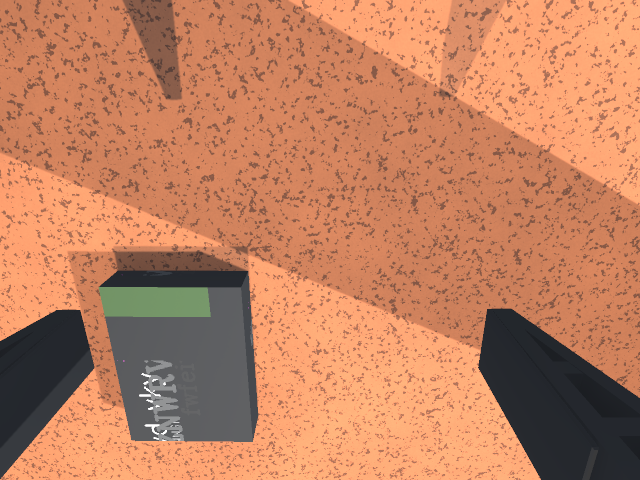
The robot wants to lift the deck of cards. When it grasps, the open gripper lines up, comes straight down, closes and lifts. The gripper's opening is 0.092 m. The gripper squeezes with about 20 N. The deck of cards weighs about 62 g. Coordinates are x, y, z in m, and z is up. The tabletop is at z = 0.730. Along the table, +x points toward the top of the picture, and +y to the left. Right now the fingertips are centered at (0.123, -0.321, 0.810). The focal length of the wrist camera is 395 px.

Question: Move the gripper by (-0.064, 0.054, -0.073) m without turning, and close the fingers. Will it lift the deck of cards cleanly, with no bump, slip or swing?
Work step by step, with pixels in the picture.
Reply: Open fingertips: (88, 365) and (285, 365)
Their height above the table: 0.007 m
Way in: clear.
The fingers overlap it by 0.009 m from their tips.
Width at the pads: 0.057 m
Once gripped, the pads press on it head-on.
Weight: about 62 g
Center of mass: (187, 358), 0.004 m horizontally from the middle of where it's gripped
The pads can hold that.
Answer: Yes.

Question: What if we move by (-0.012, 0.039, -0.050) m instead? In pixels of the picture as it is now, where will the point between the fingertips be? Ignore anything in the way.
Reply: (190, 287)

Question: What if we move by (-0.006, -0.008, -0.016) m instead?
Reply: (318, 325)

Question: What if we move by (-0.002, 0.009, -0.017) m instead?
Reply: (257, 310)

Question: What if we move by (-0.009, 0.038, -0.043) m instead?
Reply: (187, 287)
